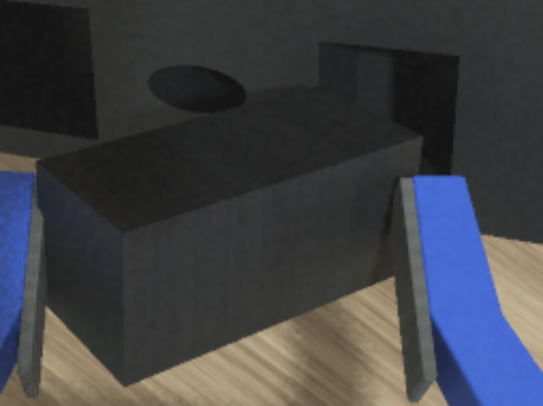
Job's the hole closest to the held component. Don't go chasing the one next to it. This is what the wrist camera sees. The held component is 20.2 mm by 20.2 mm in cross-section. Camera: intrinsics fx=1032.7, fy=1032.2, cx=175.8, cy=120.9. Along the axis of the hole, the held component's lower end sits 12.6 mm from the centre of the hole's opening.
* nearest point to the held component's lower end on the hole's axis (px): (361,147)
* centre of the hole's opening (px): (384,113)
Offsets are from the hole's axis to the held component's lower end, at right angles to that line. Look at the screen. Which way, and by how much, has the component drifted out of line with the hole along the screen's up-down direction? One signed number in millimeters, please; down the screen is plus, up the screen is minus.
+4.3 mm
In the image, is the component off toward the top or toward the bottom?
Bottom
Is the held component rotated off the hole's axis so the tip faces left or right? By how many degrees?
right, 31.4 degrees
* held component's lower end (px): (361,176)
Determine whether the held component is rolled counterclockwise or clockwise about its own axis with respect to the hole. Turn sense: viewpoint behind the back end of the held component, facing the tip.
clockwise
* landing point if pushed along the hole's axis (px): (384,141)
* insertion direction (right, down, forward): [0.42, -0.37, 0.83]
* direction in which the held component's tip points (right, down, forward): [0.83, -0.22, 0.51]
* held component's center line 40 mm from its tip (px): (112,259)
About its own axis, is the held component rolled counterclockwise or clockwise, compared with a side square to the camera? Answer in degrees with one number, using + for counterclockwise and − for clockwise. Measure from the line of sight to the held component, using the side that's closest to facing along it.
-35.8
